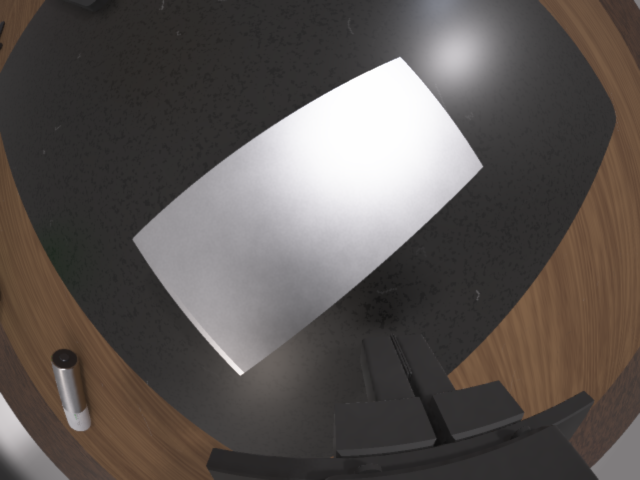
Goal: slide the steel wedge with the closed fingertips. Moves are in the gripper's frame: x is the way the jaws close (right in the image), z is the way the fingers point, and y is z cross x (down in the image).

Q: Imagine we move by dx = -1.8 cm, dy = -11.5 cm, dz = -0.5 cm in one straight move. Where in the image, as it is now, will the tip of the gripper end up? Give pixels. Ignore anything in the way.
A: (341, 17)

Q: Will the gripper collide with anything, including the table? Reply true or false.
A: true
